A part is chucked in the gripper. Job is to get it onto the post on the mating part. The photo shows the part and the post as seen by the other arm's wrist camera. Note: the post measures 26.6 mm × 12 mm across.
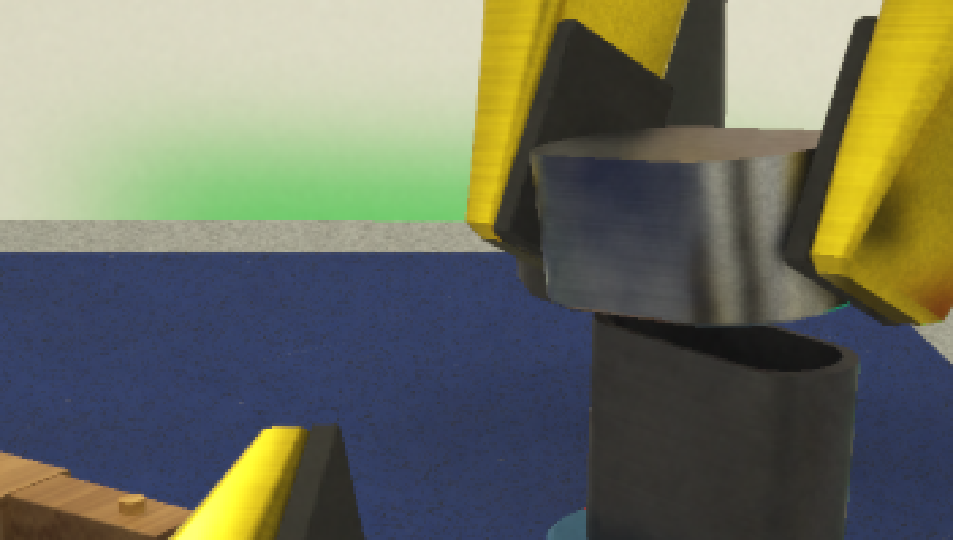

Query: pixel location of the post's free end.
(722, 335)

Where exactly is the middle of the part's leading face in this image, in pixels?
(699, 297)

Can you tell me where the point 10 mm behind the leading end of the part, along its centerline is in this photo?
(687, 180)

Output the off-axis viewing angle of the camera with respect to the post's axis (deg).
74°

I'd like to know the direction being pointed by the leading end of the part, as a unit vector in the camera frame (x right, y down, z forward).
[0.10, 0.95, 0.31]

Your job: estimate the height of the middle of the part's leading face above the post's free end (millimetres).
4 mm

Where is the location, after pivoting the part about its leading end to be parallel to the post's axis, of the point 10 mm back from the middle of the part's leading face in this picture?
(705, 181)

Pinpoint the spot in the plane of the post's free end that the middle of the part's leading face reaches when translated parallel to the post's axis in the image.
(696, 338)

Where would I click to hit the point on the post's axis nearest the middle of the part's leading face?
(724, 293)

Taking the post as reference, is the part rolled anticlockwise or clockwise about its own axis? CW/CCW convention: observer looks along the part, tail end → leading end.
clockwise

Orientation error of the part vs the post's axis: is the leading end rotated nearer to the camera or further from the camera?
nearer

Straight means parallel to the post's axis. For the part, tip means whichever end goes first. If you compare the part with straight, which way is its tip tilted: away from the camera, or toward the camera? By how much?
Toward the camera, 4 degrees

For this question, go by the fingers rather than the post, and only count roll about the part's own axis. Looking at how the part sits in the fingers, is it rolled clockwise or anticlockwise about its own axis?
clockwise

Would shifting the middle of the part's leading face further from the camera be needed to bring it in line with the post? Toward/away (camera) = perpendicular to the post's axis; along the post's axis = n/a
yes

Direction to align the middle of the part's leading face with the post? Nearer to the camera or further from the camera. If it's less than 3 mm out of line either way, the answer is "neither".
neither

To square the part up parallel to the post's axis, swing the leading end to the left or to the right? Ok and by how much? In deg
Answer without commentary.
left, 9°

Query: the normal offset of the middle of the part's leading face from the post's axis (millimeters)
3 mm
